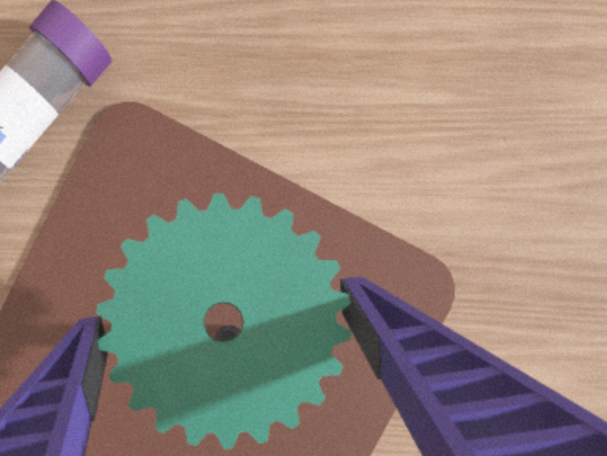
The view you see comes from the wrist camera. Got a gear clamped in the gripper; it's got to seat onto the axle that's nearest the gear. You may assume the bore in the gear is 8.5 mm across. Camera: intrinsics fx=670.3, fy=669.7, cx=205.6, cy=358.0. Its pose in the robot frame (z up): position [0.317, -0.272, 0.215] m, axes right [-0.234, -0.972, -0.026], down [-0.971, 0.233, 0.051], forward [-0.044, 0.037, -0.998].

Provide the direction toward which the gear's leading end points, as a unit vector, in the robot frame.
[0.00, 0.00, -1.00]
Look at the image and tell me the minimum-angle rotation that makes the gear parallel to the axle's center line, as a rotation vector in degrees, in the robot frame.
[0, 0, 0]
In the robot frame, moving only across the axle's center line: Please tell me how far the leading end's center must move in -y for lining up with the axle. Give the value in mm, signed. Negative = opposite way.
+0.4
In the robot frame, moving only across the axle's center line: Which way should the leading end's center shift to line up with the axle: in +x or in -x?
-x
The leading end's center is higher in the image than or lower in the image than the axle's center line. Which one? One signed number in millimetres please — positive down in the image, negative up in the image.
-4.1
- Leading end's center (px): (223, 322)
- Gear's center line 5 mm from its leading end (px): (223, 322)
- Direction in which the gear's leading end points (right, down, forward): [0.03, -0.05, 1.00]
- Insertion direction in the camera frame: [0.03, -0.05, 1.00]
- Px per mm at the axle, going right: 4.3
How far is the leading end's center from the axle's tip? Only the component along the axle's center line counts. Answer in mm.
Can't tell exactly from nearly end-on: probably 0 to 13 mm. A look from the side would help.
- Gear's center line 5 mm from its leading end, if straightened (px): (223, 322)
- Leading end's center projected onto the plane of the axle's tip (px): (223, 322)
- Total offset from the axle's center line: 4.3 mm
